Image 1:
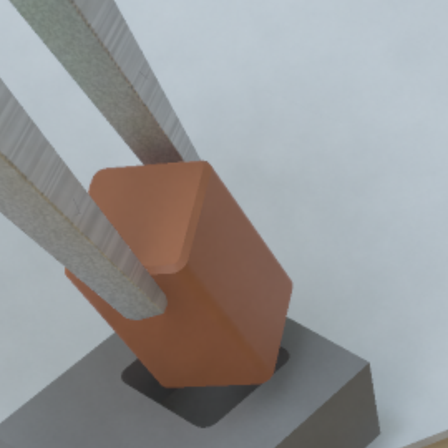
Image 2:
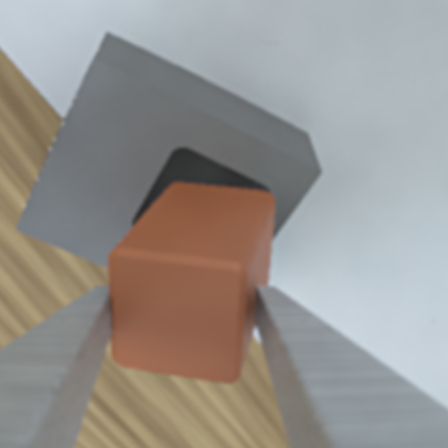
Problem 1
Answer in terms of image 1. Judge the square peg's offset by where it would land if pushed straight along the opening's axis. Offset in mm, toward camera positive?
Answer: -2 mm

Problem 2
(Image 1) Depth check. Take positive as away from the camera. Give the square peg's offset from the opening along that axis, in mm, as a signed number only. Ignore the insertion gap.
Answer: +2

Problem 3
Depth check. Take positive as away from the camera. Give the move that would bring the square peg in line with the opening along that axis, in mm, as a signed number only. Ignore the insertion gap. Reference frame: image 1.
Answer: -2

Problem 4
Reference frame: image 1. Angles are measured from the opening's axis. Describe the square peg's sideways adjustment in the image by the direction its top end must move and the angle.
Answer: Right, 16.3°

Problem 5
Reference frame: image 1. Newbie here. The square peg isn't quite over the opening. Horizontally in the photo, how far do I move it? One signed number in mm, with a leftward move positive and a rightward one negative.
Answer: +6 mm

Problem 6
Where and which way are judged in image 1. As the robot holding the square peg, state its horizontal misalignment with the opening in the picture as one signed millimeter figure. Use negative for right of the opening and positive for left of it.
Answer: -6 mm

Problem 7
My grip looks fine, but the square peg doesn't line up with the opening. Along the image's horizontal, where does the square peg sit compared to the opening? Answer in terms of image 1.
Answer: To the right of it.

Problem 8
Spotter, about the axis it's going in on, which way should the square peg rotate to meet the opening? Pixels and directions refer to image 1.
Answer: Clockwise

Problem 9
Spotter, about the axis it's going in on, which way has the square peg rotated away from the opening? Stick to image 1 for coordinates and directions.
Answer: Counterclockwise

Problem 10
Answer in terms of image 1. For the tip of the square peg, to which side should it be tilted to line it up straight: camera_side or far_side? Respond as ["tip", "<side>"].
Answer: ["tip", "camera_side"]

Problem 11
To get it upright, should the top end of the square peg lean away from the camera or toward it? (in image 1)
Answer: away
